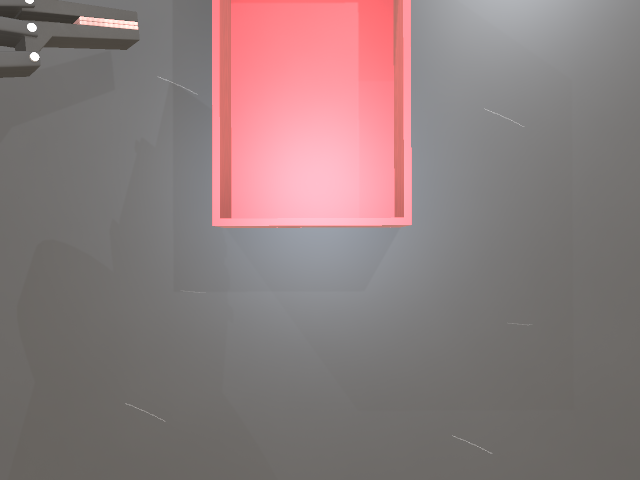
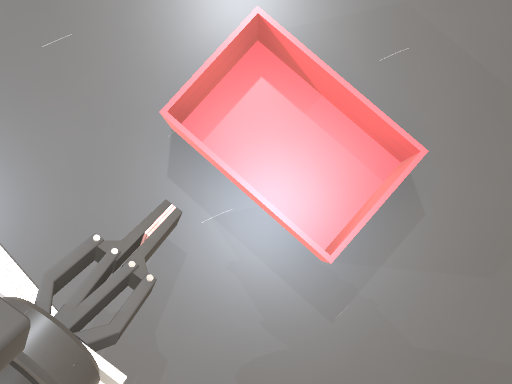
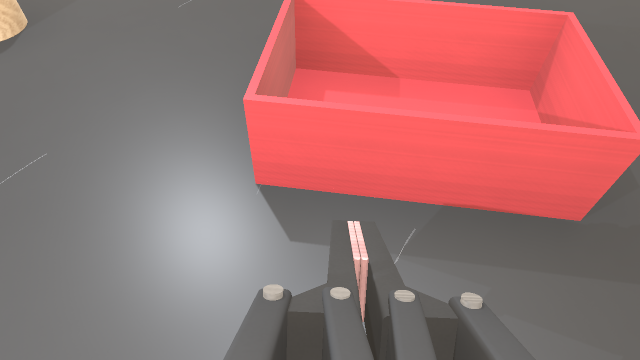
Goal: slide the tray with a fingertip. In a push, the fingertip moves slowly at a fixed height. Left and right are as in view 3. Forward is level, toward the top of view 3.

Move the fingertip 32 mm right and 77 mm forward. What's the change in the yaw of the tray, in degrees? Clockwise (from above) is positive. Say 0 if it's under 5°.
0

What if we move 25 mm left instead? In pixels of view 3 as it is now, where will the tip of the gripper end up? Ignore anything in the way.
(285, 246)

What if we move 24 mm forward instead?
(348, 197)

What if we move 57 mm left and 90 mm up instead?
(110, 9)

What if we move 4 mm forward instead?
(351, 238)
